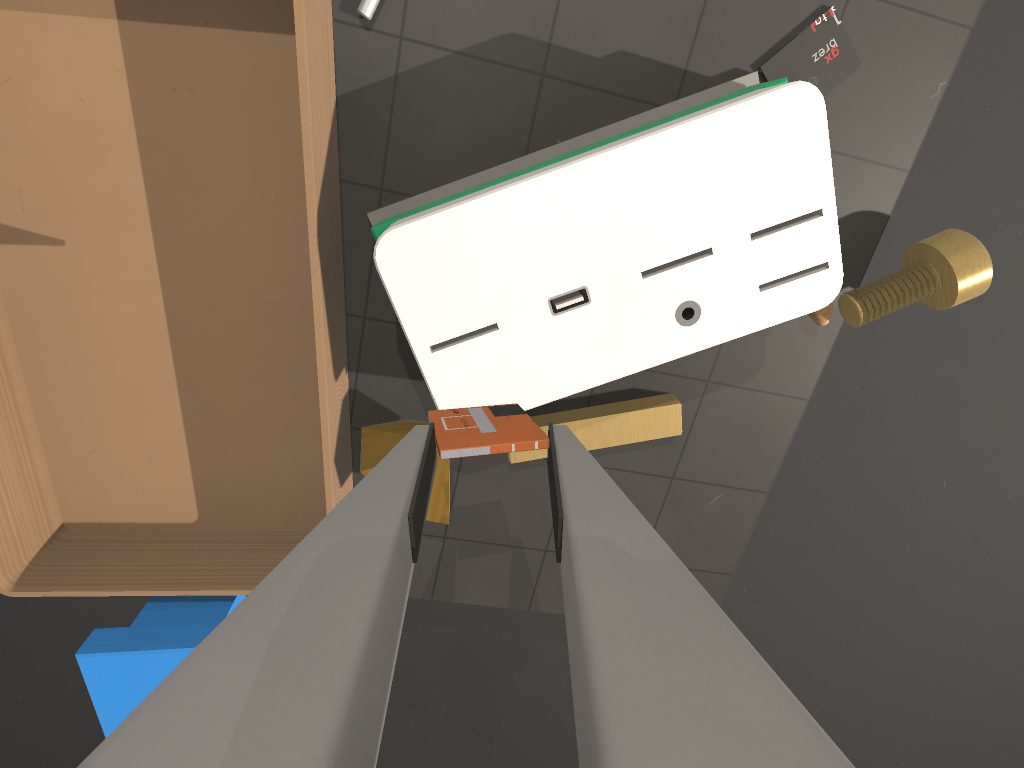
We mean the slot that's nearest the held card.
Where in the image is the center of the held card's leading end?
(473, 410)

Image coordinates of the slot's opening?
(464, 338)

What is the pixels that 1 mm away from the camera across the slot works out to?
2.8

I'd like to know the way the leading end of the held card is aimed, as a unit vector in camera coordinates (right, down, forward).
[-0.22, -0.21, 0.95]

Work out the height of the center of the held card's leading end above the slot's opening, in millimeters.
46.2 mm

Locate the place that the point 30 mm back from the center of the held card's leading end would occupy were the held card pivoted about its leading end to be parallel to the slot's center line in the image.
(476, 467)

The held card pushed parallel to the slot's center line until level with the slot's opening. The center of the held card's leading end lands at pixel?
(470, 354)

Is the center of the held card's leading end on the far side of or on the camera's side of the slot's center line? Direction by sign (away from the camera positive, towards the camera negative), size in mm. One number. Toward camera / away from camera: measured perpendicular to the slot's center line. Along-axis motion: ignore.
5.8

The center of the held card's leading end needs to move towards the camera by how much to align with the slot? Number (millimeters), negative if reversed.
5.8

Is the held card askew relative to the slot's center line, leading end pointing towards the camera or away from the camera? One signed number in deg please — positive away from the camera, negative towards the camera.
9

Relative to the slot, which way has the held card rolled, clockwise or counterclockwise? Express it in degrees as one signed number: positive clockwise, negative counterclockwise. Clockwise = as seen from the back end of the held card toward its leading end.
18

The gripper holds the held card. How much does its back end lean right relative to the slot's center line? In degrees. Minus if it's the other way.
8
